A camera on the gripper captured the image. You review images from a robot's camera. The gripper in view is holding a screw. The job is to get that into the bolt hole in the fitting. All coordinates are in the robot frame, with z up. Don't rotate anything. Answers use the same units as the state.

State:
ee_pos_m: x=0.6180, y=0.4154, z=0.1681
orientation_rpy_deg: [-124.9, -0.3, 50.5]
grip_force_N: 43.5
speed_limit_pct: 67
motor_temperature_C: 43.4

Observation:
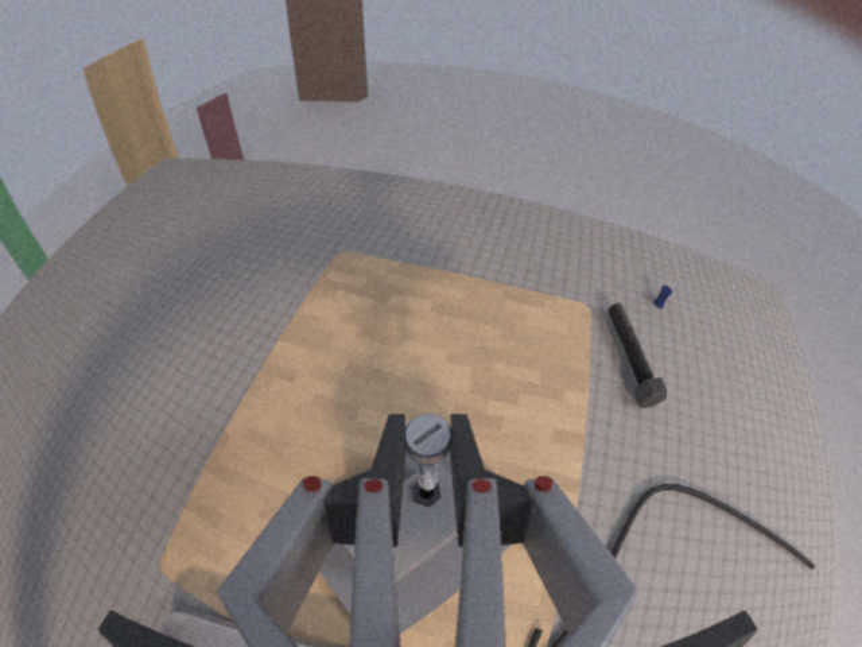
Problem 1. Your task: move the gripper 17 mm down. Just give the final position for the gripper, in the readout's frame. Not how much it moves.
x=0.6180, y=0.4154, z=0.1511
